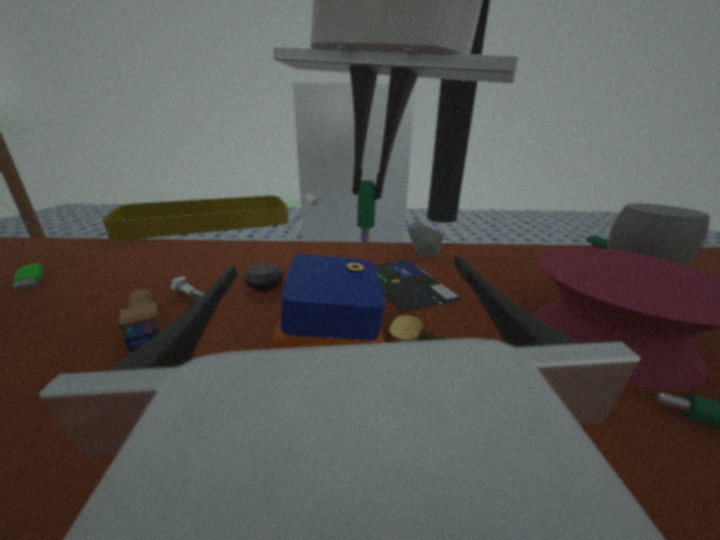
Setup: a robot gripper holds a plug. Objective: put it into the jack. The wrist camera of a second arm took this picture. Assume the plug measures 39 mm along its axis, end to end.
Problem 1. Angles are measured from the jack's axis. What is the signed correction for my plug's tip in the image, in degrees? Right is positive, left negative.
-5°
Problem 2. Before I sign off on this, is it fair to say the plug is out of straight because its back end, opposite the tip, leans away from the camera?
No
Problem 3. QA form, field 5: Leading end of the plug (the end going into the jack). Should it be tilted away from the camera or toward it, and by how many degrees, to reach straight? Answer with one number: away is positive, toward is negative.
-8°
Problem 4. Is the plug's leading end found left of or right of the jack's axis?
Right
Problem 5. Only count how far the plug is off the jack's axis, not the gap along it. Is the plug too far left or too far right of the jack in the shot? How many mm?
Right, 4 mm
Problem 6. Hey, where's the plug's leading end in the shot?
[364, 240]
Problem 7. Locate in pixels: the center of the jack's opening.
[355, 266]
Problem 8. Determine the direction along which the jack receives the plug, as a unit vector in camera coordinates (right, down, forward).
[-0.13, 0.91, 0.40]
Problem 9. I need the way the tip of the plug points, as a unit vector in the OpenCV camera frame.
[-0.04, 0.86, 0.52]
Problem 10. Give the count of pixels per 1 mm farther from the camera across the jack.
0.6
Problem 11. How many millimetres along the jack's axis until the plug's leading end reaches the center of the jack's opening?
20 mm
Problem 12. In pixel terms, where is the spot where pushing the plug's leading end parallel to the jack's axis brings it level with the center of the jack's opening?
[360, 268]
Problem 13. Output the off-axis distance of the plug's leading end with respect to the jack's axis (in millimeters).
4 mm
